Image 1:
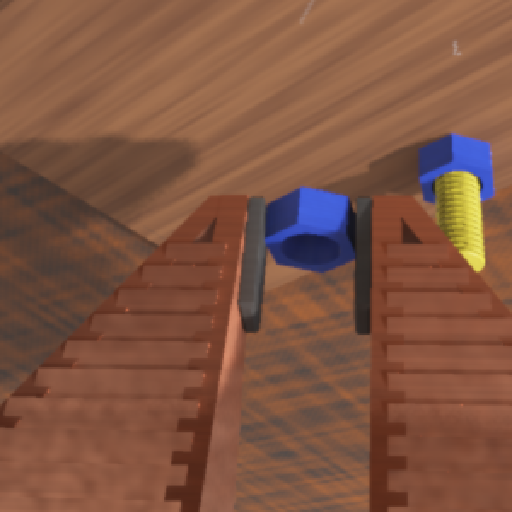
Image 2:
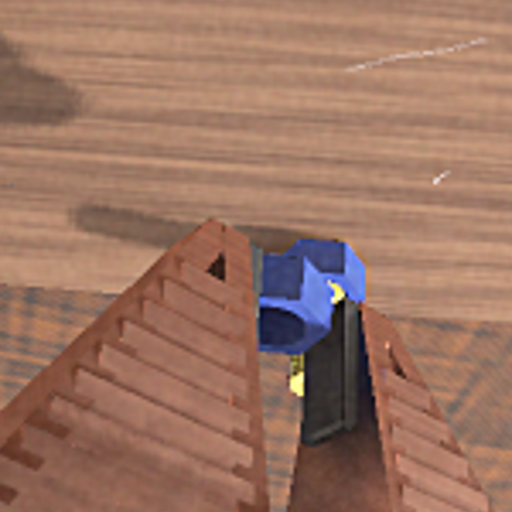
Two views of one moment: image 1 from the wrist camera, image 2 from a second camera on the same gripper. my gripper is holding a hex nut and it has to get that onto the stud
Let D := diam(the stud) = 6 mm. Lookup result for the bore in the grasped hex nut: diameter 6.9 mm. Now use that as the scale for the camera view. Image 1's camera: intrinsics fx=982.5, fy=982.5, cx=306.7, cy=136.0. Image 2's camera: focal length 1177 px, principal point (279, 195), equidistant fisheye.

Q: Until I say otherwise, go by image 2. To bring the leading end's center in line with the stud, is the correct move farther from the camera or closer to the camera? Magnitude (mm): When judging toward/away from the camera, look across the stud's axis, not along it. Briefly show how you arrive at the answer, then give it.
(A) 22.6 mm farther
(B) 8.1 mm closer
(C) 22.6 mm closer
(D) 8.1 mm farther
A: Image 2: leading end at (277, 282), stud at (313, 386)
Image 1: leading end at (313, 211), stud at (461, 264)
Let g be the gap along the axis, d the offset away from image 2's camera, and s the offset to the right in image 2
s ≈ -4.5 mm
In image 2 it looks -9.8 mm out along the axis: 0.86 g + 0.52 d + 0.01 s = -9.8
In image 1 it looks -16.6 mm across the axis (right is positive): 0.57 d + 0.82 s = -16.6
Solving: g = 2.4 mm, d = -22.6 mm
Answer: A
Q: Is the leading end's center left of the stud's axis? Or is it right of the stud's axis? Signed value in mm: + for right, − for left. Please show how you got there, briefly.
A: Leading end at (277, 282), stud at (313, 386)
Gap along the axis ≈ 2.3 mm
Pushed straight on, it lands at (279, 263)
Its miss has a component of 42.3 px left
Scale that way ≈ 9.45 px/mm
Offset = 42.3 / 9.45 = 4.5 mm
Answer: -4.5
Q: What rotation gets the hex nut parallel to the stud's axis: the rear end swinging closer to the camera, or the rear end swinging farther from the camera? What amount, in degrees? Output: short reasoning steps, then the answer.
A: If it were straight, the hex nut would be seen about 54° from end-on
It's seen about 56° from end-on
Its rear end leans 56 - 54 = 2° farther from the camera, so its leading end points closer to the camera
Answer: Closer, 2 degrees
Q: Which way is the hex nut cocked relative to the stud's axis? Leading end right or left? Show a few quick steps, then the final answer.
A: Leading end at (277, 282)
10 mm back along its center line: (264, 370)
If it were straight, that would be at (270, 369)
The difference has a component of 5.8 px left
At about 10.86 px/mm, that's 5.8 / 10.86 = 0.5 mm
Its rear end leans asin(0.5 / 10) = 3° that way, so its leading end points right
Answer: Right
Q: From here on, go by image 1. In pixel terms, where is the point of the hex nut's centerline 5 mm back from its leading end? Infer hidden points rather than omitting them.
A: (310, 248)
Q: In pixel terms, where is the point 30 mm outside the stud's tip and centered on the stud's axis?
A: (474, 501)
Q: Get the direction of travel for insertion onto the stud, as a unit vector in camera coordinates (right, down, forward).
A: [0.05, -0.76, 0.64]
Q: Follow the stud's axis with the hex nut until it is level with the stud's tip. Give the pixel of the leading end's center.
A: (314, 195)
